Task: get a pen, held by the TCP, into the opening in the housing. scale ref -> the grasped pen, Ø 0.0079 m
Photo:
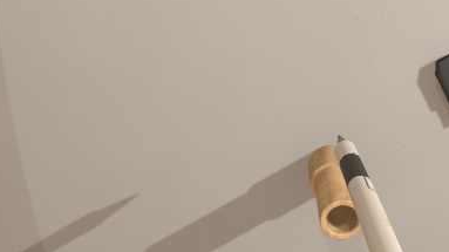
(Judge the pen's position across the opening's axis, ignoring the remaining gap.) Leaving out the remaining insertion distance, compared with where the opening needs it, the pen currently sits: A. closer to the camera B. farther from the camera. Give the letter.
A

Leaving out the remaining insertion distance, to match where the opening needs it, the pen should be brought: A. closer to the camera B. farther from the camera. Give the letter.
B

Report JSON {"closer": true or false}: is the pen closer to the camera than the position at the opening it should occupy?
{"closer": true}

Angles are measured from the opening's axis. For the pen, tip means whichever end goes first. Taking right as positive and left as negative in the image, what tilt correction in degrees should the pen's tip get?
2°

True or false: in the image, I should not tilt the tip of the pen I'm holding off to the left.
True

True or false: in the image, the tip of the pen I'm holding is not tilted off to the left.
False
